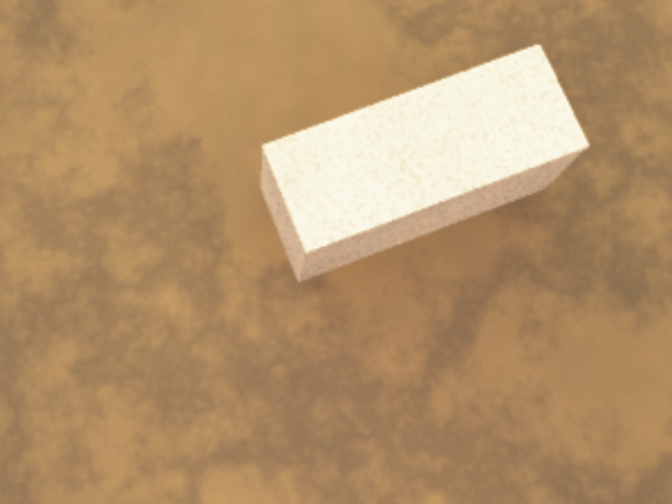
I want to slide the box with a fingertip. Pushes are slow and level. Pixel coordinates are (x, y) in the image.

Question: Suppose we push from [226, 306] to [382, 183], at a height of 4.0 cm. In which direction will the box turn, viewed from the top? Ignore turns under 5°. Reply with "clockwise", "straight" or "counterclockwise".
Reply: straight
